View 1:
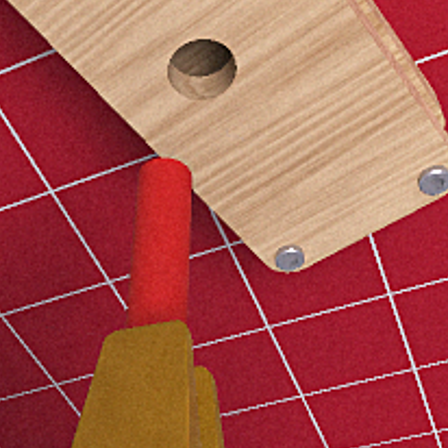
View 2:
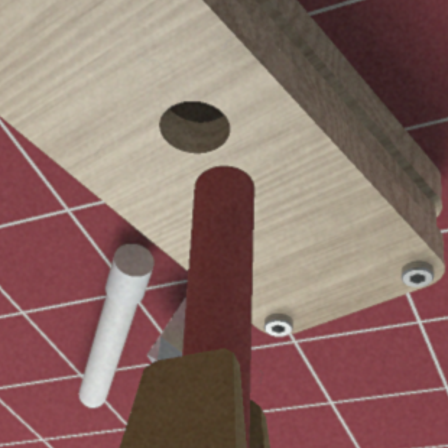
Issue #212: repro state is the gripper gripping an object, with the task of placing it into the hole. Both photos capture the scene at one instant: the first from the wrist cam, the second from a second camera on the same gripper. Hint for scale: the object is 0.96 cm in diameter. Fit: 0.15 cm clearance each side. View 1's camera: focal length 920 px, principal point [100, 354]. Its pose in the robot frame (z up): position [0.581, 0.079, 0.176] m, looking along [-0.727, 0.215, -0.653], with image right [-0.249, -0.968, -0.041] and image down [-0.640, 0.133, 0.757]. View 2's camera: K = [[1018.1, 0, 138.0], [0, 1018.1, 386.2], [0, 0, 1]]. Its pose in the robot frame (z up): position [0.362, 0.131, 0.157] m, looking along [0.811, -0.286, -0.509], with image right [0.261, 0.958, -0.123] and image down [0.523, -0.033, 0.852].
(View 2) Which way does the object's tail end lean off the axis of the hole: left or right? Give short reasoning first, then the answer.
Tip at [224, 184]
30 mm back along its center line: [217, 330]
If it were straight, that would be at [208, 340]
The difference has a component of 8.0 px right
At about 7.0 px/mm, that's 8.0 / 7.0 = 1.1 mm
Its tail end leans asin(1.1 / 30) = 2° that way, so its tip points left
Final answer: right
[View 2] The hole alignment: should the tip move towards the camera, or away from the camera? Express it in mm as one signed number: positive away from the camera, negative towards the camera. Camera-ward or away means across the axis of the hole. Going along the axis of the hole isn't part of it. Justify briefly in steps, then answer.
View 2: tip at [224, 184], hole at [194, 127]
View 1: tip at [165, 174], hole at [201, 70]
Let g be the gap along the axis, d the offset away from view 2's camera, and s the offset to the right in view 2
s ≈ 6.1 mm
In view 2 it looks 8.0 mm out along the axis: 0.71 g + 0.71 d - 0.02 s = 8.0
In view 1 it looks 17.0 mm out along the axis: 0.53 g - 0.83 d - 0.14 s = 17.0
Solving: g = 20.1 mm, d = -8.7 mm
Final answer: 8.7
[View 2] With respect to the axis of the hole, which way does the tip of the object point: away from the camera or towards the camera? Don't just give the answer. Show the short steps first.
If it were straight, the object would be seen about 48° from end-on
It's seen about 43° from end-on
Its tail end leans 48 - 43 = 5° towards the camera, so its tip points away from the camera
Final answer: away
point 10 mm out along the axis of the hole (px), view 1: [203, 101]
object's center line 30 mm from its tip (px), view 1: [157, 306]
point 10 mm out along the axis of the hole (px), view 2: [189, 170]
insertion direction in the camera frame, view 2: [0.12, -0.85, 0.51]
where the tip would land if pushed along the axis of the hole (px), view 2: [234, 95]
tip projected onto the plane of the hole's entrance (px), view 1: [164, 108]
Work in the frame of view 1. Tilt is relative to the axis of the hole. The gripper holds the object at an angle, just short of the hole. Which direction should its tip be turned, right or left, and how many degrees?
Left, 3 degrees
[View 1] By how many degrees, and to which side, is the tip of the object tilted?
3° to the right
